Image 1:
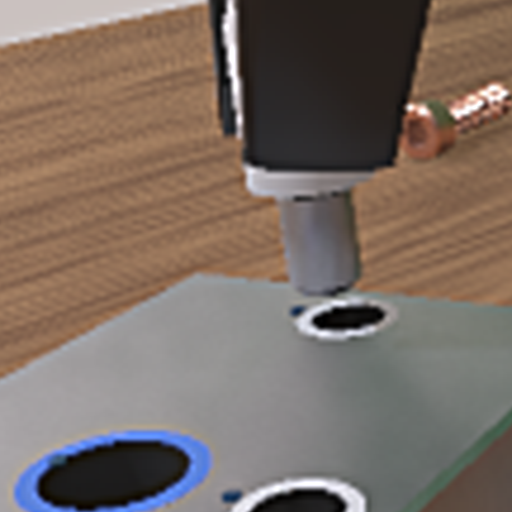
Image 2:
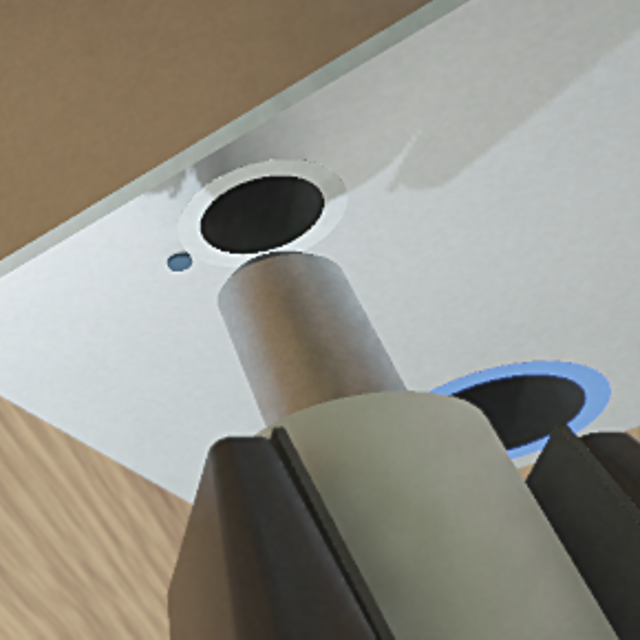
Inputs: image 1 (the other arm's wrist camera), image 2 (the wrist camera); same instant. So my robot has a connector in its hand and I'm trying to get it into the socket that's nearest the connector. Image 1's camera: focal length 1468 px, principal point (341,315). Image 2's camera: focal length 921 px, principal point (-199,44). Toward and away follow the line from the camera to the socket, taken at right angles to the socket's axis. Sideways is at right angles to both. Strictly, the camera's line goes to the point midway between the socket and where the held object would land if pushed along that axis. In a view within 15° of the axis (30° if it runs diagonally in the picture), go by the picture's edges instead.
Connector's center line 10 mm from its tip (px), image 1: (316,210)
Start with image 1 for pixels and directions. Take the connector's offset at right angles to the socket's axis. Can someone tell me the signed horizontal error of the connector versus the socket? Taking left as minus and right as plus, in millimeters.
-2.1 mm
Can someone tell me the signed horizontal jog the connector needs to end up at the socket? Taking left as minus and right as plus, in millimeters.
+2.1 mm
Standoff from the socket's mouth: 4.2 mm
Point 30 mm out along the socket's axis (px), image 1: (320,77)
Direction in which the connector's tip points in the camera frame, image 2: [0.00, -0.64, 0.77]
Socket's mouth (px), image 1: (348,318)
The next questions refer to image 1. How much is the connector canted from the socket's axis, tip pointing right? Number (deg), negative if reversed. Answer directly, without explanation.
1
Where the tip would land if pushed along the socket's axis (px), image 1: (331,320)
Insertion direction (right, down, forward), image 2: [0.00, -0.63, 0.78]
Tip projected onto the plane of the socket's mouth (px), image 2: (252,233)
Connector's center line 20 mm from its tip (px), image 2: (401,551)
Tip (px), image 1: (327,288)
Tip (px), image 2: (272,276)
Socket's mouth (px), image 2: (261,215)
